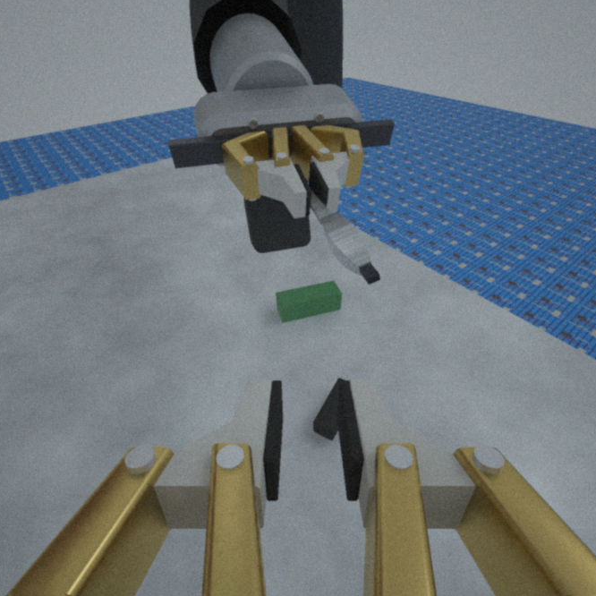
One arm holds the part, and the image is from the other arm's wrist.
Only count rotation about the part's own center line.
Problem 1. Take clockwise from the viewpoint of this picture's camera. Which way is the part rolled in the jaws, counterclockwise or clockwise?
counterclockwise

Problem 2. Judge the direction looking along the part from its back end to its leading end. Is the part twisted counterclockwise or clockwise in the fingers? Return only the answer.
clockwise
